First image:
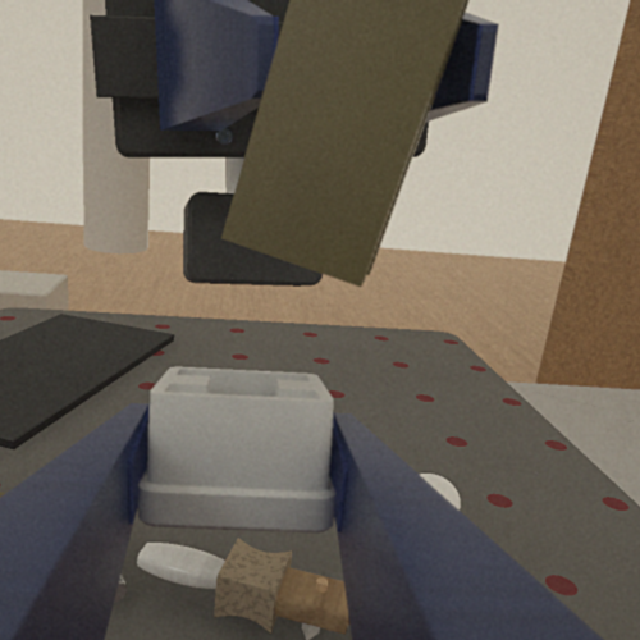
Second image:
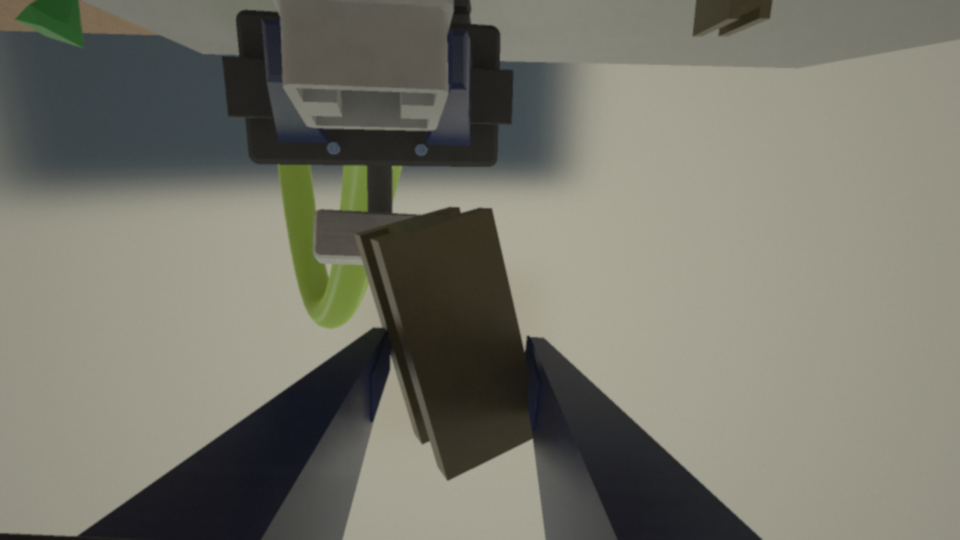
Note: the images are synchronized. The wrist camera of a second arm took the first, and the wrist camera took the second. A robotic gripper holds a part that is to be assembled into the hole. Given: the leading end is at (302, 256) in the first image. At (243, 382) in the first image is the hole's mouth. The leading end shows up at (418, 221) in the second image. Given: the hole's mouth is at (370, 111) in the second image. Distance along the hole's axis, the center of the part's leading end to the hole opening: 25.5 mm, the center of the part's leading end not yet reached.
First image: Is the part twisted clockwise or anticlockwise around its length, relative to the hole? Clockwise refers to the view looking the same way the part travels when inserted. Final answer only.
Clockwise

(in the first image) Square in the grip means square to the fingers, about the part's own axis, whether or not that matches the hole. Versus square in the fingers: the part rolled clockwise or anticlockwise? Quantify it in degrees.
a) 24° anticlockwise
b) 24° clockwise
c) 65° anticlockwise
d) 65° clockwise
b

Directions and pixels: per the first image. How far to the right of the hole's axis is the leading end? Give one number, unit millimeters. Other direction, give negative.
10.3

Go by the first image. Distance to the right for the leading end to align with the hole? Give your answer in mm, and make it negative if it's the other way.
-10.3

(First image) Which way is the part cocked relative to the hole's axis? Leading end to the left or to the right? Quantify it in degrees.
14° left

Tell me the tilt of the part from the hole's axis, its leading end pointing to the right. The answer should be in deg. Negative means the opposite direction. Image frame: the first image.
-14

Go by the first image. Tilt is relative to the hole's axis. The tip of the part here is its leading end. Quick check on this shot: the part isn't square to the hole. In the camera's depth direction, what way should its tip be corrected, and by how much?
Toward the camera, 10°
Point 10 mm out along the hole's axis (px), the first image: (245, 332)
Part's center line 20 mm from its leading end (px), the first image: (336, 154)
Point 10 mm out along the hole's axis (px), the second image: (372, 154)
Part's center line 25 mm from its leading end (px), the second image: (444, 319)
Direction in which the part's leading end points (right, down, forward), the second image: [-0.23, -0.94, -0.25]
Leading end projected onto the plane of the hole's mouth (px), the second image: (415, 112)
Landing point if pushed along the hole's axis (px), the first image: (294, 384)

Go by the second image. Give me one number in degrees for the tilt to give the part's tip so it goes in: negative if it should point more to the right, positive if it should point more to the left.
-14°

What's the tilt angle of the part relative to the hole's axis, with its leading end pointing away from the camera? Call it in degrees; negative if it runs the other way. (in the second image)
-11

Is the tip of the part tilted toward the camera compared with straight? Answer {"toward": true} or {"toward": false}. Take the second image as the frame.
{"toward": true}

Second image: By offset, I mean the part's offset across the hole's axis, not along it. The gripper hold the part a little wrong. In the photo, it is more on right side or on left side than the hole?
Right side

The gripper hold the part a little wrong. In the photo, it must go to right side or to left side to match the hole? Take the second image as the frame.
Left side
